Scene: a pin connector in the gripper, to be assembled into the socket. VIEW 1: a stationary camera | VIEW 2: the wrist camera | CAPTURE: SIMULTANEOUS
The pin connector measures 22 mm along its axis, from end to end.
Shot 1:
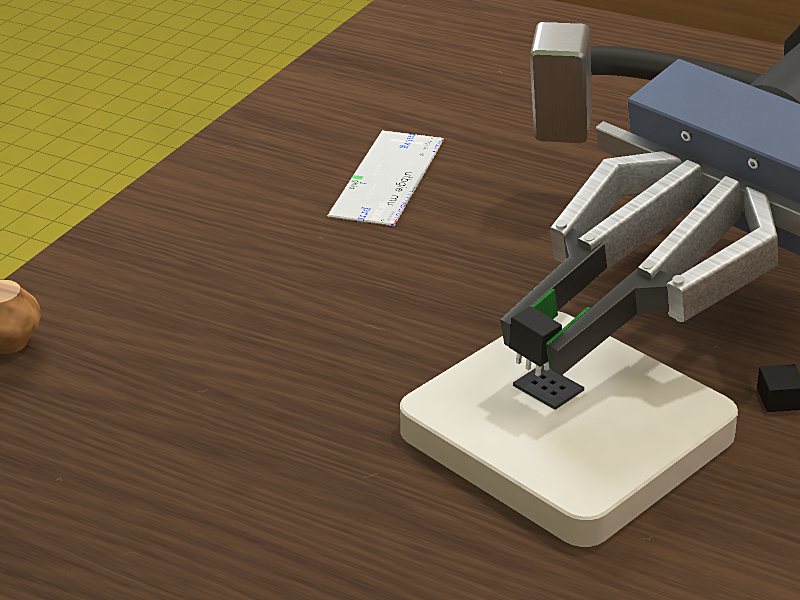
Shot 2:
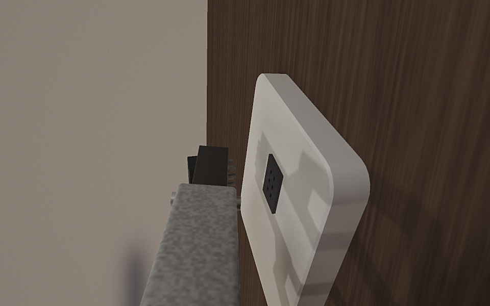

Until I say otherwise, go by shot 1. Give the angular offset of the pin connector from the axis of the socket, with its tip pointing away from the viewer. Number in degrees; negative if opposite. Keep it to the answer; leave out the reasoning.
2

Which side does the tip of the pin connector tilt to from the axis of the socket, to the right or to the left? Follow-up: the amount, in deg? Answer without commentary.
left, 3°

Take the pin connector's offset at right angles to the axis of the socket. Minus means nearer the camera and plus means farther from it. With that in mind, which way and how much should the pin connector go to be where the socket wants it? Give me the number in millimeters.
+8.6 mm
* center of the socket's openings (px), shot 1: [548, 384]
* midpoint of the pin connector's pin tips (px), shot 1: [532, 365]
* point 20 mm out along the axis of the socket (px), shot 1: [549, 344]
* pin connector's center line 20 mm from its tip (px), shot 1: [536, 325]
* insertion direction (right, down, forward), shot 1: [0.02, 0.83, 0.56]
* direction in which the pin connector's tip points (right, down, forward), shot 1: [-0.03, 0.80, 0.59]
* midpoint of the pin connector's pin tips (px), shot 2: [234, 172]
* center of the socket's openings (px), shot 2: [270, 183]
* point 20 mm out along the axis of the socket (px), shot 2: [229, 186]
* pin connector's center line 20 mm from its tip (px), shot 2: [193, 176]
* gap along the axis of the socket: 15.4 mm
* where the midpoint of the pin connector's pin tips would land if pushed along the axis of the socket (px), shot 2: [264, 171]
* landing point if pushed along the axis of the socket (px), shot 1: [531, 397]

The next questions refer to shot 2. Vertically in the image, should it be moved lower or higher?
Lower

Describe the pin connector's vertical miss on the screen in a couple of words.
Too far up
